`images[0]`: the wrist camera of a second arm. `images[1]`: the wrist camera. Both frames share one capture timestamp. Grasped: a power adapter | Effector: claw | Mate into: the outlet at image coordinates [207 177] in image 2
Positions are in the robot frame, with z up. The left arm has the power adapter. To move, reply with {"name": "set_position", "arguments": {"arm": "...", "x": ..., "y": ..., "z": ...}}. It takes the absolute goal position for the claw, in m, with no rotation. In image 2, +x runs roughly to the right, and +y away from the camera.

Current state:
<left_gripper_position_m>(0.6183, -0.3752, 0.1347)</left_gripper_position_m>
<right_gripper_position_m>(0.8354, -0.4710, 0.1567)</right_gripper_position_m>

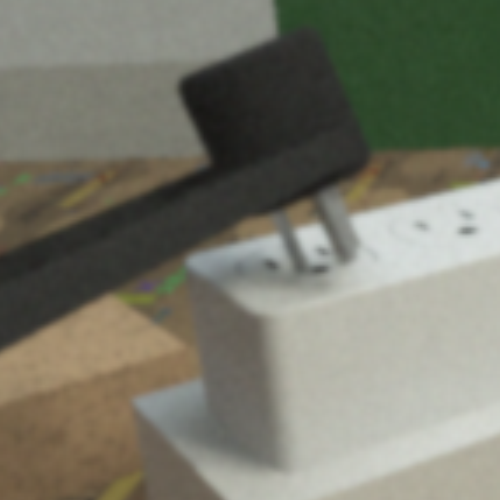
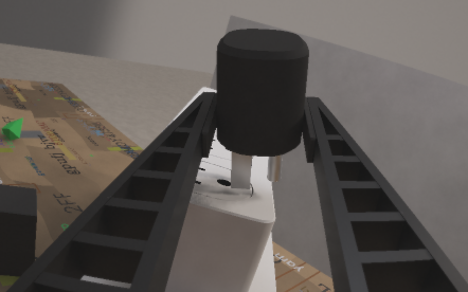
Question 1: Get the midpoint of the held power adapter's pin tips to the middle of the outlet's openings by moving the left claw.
{"name": "set_position", "arguments": {"arm": "left", "x": 0.6022, "y": -0.3760, "z": 0.1303}}
